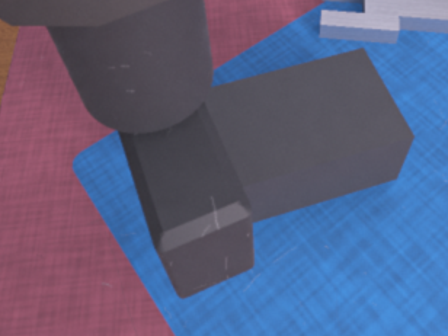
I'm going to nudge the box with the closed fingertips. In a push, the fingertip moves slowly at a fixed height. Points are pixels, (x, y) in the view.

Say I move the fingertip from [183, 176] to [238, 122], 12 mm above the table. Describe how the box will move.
It slides, and turns clockwise by about 10° (seen from above).
